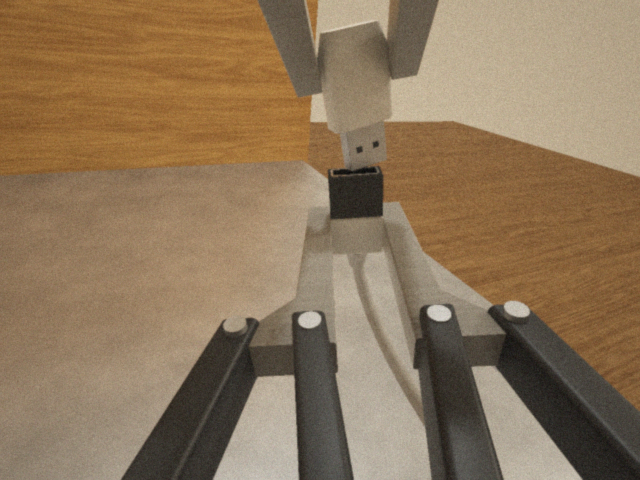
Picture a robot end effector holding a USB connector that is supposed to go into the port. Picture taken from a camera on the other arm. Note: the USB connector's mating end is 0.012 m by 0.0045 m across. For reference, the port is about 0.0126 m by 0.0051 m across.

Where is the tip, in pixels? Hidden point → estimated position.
[366, 163]
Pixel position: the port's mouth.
[354, 171]
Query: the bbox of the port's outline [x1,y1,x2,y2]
[332, 167, 377, 176]
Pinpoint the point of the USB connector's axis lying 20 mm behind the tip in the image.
[357, 93]
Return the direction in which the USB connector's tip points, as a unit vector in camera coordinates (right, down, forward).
[0.17, 0.83, 0.53]
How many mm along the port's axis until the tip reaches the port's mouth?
0.8 mm
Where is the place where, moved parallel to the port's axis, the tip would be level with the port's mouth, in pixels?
[366, 166]
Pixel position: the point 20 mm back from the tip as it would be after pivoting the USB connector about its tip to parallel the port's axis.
[365, 92]
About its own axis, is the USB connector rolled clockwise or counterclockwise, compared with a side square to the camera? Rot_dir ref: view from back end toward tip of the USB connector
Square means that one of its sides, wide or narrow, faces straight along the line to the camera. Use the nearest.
Counterclockwise
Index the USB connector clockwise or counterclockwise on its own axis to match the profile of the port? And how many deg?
23.3 deg clockwise
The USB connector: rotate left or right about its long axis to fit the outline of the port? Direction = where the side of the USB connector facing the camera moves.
Left
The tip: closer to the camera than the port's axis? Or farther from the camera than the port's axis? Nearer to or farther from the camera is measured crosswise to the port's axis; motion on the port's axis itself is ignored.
Farther
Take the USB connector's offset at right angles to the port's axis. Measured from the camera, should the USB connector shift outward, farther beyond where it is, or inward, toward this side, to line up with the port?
Inward
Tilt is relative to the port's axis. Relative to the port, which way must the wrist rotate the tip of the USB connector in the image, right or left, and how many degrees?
Left, 5.9 degrees
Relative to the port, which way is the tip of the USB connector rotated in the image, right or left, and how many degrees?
Right, 5.9 degrees
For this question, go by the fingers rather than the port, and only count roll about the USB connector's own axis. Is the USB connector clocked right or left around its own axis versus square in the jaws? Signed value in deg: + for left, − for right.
-23.3
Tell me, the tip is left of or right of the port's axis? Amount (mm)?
3.4 mm right
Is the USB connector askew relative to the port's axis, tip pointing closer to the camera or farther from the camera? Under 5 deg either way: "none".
none
